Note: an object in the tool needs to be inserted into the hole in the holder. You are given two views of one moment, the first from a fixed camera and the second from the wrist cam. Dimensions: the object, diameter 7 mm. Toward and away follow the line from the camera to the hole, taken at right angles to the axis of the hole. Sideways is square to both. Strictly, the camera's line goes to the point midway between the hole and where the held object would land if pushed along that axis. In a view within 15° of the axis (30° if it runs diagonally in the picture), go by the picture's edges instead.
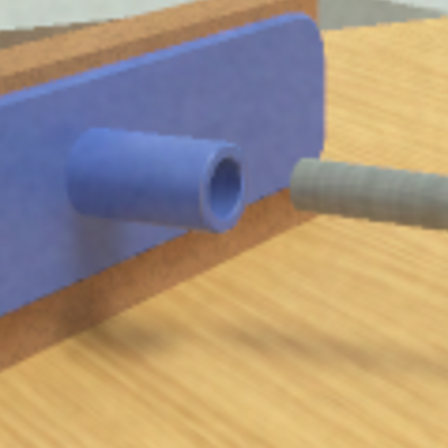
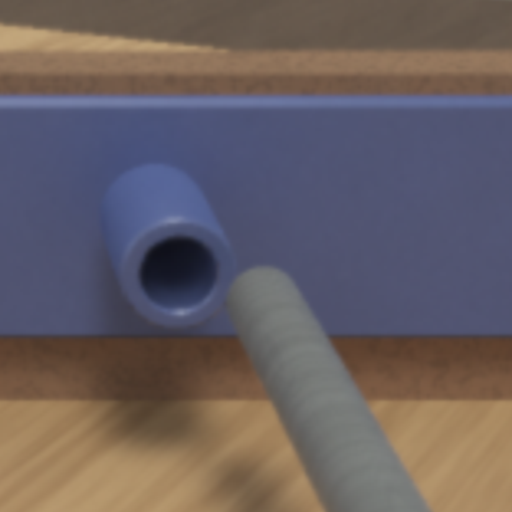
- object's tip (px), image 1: (303, 184)
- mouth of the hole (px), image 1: (226, 188)
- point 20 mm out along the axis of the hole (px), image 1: (366, 206)
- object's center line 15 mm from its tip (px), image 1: (408, 198)
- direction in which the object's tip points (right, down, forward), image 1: [-0.89, -0.08, 0.44]
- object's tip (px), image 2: (262, 301)
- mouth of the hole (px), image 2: (178, 275)
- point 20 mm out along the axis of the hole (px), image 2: (208, 344)
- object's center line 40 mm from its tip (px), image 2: (356, 474)
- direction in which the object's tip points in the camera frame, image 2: [-0.01, -0.26, 0.97]
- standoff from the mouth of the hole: 7 mm
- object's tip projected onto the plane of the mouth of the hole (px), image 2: (250, 278)
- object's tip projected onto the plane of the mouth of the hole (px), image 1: (256, 178)

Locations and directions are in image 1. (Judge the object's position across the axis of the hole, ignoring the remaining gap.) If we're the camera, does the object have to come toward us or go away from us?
toward us

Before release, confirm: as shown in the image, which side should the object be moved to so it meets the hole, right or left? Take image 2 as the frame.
Left
